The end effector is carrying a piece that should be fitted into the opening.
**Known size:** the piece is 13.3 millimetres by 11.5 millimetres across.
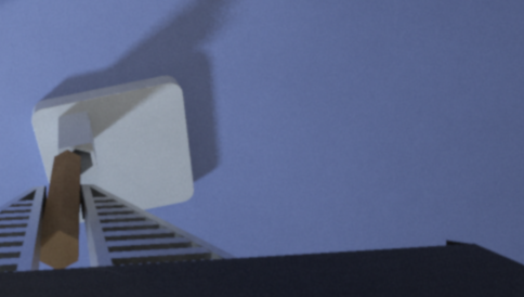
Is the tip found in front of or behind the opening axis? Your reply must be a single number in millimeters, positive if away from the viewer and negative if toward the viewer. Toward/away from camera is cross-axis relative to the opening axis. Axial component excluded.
-2.7

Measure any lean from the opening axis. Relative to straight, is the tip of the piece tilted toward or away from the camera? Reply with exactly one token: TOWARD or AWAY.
AWAY

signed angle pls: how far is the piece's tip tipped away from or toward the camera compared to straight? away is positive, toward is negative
+12°

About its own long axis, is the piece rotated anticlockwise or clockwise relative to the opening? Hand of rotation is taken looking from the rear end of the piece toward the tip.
clockwise

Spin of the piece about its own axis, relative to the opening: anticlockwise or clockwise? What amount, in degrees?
11° clockwise

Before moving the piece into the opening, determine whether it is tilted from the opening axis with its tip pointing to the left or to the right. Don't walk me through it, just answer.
right

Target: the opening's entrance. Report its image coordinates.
(78, 161)

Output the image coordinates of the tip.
(67, 163)

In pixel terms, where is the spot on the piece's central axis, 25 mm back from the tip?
(64, 191)

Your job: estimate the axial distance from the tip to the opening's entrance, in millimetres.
4.6

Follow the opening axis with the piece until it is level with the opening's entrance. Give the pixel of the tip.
(67, 157)

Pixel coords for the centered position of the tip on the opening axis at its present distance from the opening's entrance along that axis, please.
(78, 168)
